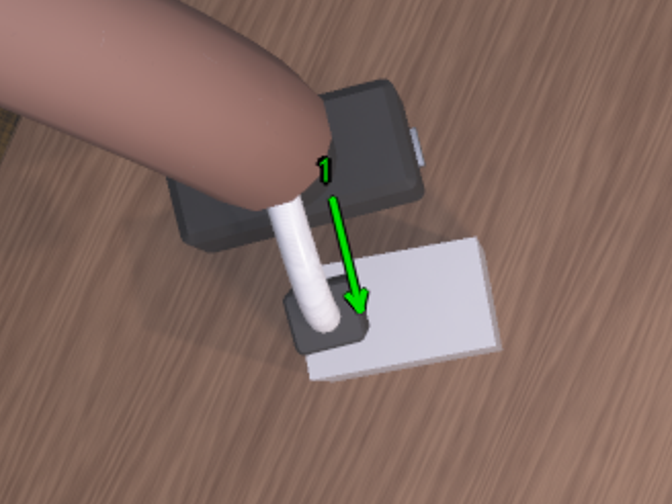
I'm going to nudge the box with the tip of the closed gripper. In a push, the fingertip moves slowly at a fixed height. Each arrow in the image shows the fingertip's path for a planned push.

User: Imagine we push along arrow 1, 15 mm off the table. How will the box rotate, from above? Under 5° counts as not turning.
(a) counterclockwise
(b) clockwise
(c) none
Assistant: a
